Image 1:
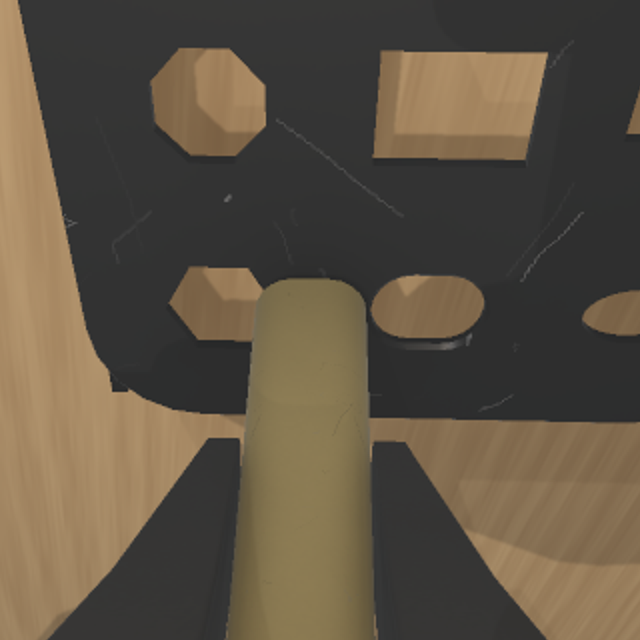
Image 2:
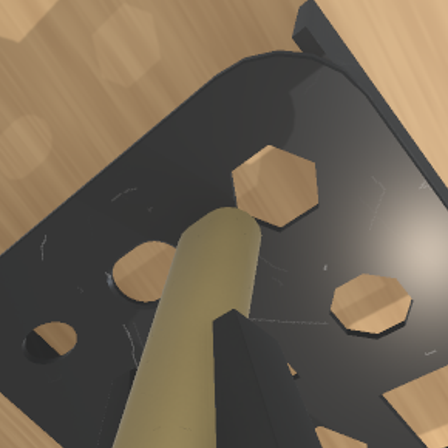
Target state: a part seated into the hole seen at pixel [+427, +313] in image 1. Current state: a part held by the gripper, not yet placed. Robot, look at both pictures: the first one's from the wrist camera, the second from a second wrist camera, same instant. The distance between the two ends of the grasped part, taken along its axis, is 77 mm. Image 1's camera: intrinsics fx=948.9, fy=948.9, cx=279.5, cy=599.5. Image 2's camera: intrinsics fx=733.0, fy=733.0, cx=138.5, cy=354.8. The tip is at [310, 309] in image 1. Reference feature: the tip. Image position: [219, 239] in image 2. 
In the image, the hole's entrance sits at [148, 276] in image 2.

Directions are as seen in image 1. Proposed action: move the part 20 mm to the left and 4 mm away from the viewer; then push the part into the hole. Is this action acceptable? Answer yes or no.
No. That move goes the wrong way. Shift the part 20 mm to the right and 4 mm away from the viewer. Then slide it straight in.
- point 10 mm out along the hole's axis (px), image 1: [431, 352]
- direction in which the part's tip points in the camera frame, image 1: [0.04, -0.79, 0.61]
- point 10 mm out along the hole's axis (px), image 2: [138, 301]
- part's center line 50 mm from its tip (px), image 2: [180, 402]
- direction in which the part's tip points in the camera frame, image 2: [0.21, -0.63, 0.75]
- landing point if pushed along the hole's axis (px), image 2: [220, 235]
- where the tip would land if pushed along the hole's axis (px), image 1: [310, 303]

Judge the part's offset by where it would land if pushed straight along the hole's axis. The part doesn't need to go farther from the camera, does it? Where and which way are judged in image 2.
Yes, it does.

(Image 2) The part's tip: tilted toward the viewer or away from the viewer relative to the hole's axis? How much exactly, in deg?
toward, 1°

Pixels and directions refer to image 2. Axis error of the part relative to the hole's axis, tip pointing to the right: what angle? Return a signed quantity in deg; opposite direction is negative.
-1

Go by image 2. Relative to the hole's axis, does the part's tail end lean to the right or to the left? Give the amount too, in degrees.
right, 1°
